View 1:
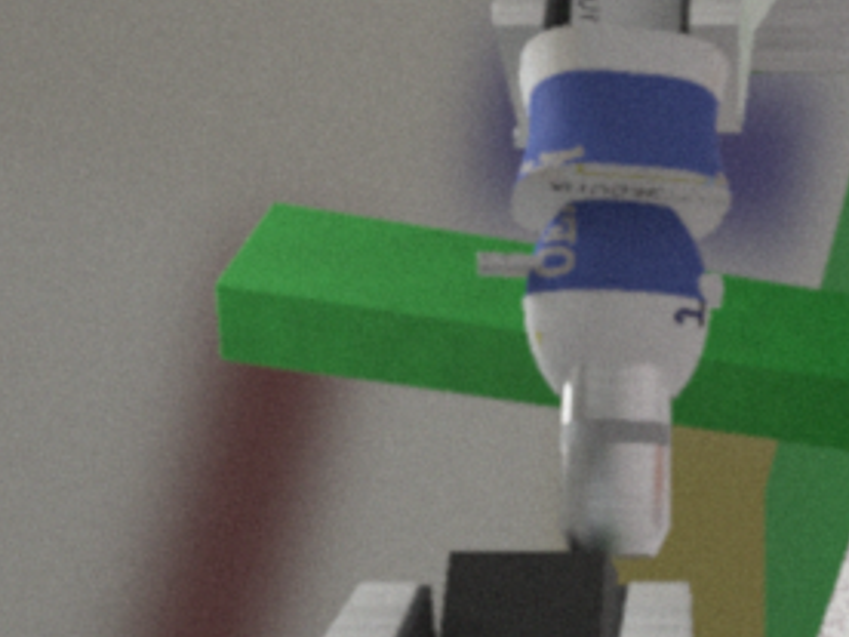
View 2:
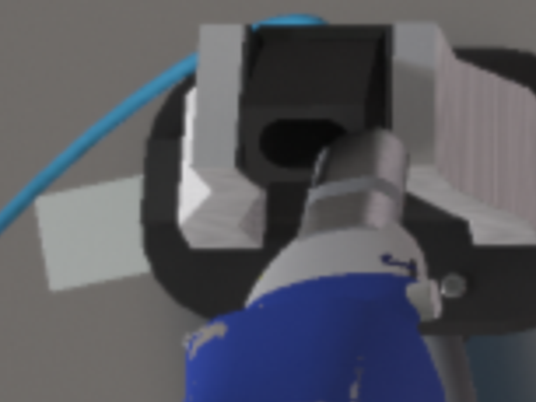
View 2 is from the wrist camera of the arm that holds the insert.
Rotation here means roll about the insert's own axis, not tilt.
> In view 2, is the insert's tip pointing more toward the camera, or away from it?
away
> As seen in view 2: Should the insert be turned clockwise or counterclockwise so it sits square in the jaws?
clockwise
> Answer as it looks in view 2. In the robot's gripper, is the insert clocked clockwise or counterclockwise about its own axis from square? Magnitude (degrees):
counterclockwise, 13°
